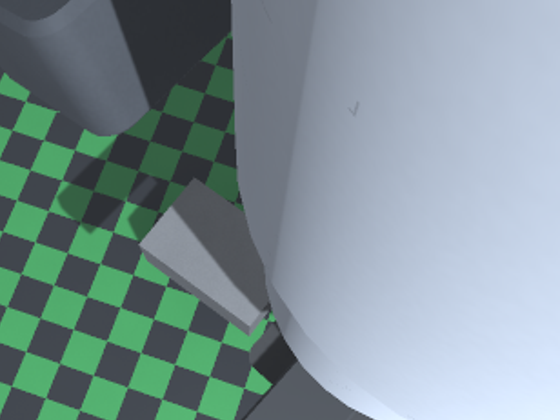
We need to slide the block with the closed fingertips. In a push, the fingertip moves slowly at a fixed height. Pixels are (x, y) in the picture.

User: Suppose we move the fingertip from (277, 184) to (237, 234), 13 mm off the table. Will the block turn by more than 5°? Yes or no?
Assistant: No

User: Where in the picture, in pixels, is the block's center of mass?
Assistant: (222, 258)

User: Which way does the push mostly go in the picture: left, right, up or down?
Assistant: down
